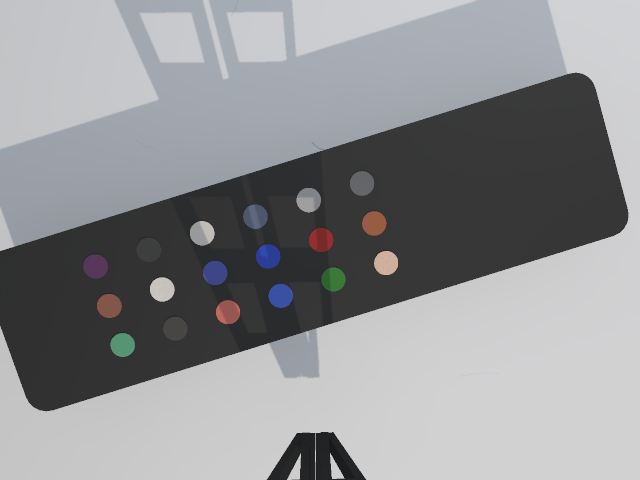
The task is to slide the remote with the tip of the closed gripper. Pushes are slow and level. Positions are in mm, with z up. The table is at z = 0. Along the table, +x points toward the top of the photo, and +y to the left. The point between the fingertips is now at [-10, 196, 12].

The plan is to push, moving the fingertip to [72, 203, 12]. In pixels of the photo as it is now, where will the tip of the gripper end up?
[292, 175]

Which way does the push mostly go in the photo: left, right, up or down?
up

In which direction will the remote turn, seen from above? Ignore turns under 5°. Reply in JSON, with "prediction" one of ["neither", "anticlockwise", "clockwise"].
{"prediction": "clockwise"}
